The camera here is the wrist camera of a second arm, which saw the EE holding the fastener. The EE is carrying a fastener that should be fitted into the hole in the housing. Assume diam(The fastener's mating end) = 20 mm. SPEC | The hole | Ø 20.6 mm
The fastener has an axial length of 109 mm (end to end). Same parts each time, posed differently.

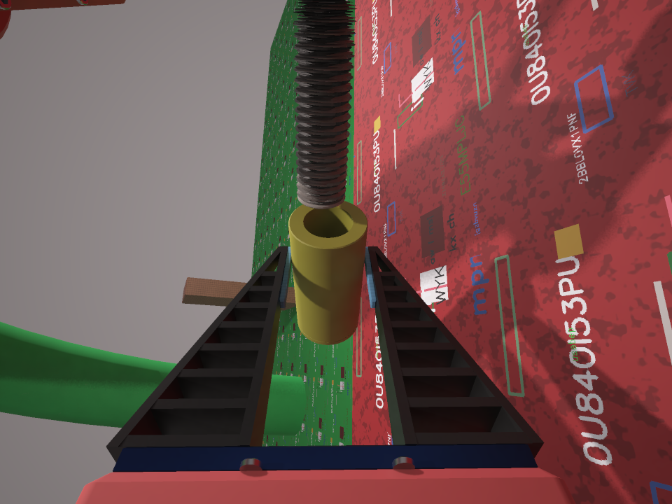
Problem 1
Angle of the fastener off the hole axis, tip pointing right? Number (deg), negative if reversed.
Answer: -2
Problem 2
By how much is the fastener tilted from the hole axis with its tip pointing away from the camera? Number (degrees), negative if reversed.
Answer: -8
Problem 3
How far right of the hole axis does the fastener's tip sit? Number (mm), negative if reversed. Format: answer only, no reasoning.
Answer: -2.8
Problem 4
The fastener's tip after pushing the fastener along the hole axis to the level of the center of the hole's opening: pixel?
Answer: (321, 214)
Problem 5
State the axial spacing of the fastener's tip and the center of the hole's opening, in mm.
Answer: 8.5

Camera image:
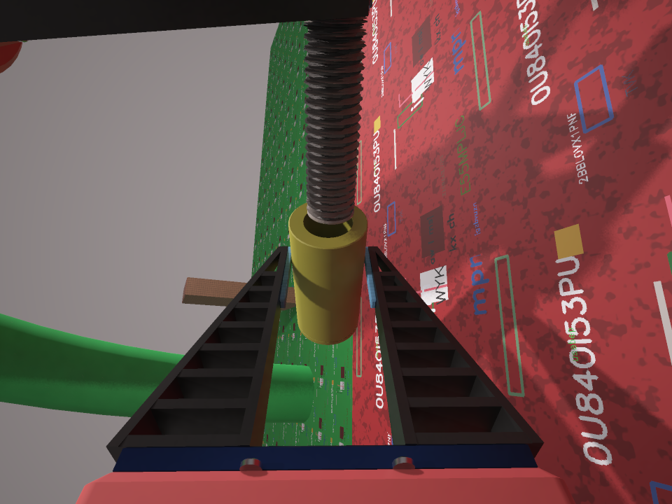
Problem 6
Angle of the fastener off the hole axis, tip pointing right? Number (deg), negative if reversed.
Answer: -1
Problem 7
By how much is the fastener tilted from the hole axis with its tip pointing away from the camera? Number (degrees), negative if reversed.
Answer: -6
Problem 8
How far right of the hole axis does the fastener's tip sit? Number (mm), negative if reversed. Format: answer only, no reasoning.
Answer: 0.9
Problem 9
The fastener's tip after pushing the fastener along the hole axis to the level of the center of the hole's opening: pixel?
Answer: (330, 217)
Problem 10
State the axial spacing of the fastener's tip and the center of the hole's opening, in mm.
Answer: 2.4

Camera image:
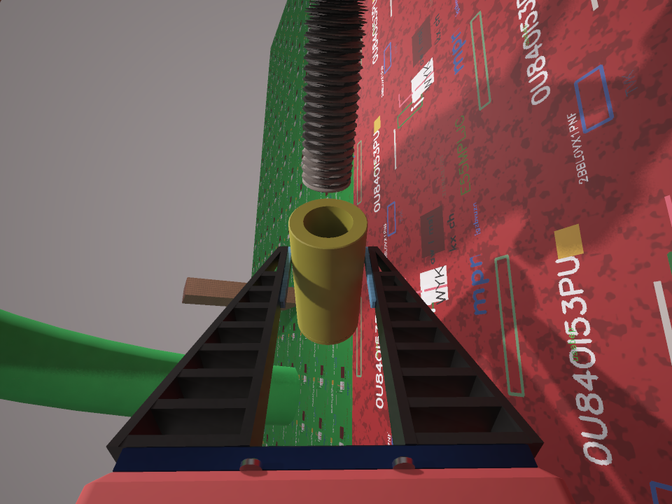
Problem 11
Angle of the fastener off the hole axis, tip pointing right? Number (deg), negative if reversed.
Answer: -3
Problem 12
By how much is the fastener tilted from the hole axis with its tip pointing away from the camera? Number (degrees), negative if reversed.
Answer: -7
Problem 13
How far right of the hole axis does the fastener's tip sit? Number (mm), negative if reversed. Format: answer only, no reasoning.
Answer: -0.7
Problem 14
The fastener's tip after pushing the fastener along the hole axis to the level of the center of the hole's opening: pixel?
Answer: (326, 211)
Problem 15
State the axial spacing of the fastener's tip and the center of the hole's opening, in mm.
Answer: 14.5

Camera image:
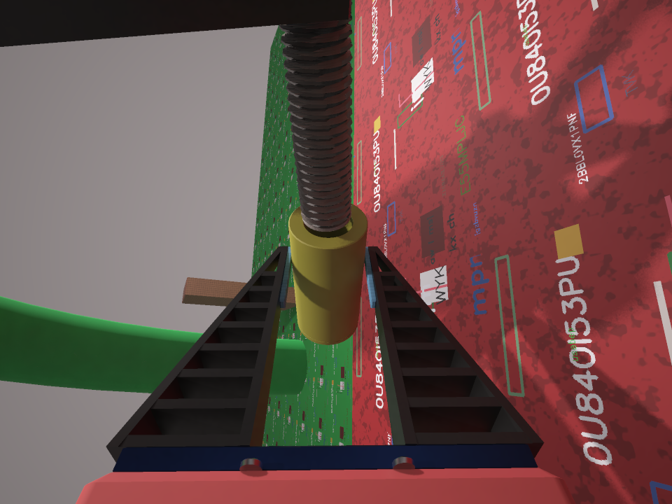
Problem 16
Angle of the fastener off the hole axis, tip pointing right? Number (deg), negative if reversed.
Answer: 2
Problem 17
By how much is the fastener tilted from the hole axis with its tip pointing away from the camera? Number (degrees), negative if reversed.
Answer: 1
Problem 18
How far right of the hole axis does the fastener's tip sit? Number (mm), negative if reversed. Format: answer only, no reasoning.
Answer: -0.6
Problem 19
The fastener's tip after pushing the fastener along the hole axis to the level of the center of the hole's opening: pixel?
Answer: (326, 227)
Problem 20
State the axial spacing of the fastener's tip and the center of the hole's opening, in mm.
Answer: 5.6

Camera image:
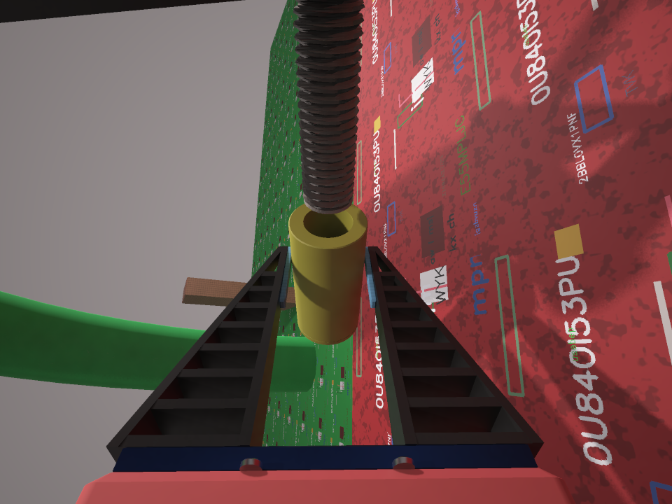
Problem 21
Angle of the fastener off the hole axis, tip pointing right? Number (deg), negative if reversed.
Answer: 0
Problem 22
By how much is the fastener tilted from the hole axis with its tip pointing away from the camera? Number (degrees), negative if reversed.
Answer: 0
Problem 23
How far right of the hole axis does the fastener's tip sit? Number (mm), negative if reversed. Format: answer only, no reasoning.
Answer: 0.0
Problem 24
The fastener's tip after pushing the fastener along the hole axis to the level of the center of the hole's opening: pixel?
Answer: (328, 221)
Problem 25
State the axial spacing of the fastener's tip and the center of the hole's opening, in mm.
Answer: 10.8
